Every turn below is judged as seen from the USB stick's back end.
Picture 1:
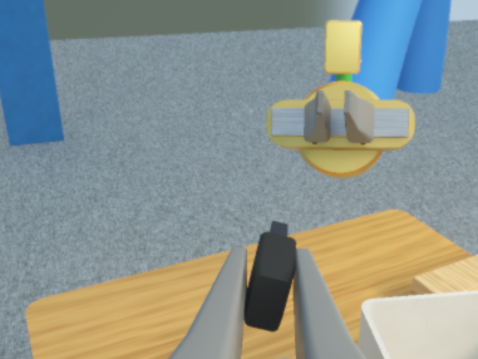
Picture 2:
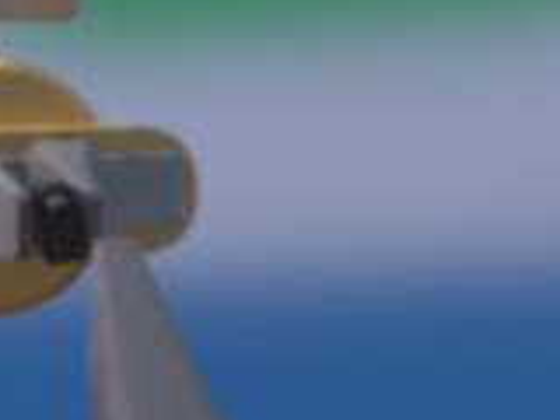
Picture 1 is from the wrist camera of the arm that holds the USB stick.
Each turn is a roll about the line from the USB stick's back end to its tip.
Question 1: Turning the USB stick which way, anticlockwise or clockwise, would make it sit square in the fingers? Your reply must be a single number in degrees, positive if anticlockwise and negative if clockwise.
12
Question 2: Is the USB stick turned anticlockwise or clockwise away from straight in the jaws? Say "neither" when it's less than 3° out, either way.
clockwise
